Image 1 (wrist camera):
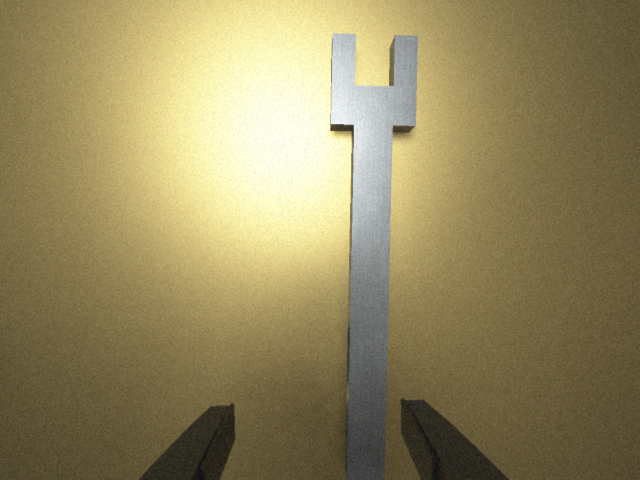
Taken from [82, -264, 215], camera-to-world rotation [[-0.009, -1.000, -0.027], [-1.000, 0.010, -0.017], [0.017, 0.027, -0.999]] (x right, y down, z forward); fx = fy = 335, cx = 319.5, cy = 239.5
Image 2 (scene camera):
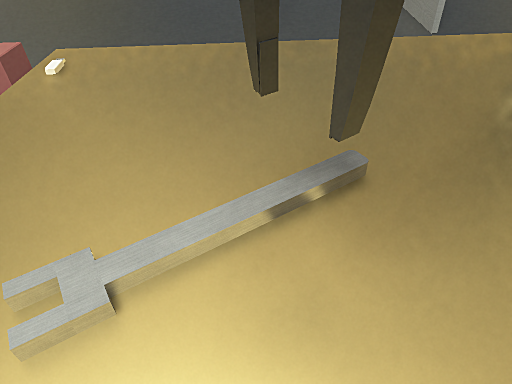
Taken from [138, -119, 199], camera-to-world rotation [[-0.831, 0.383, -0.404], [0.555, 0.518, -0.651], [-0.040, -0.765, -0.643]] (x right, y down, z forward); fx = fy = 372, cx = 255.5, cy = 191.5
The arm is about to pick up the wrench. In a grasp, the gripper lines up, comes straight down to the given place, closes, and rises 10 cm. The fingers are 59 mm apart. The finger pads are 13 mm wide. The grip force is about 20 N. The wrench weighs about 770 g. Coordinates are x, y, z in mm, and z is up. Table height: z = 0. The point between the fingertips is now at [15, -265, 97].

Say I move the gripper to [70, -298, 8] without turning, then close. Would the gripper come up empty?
No
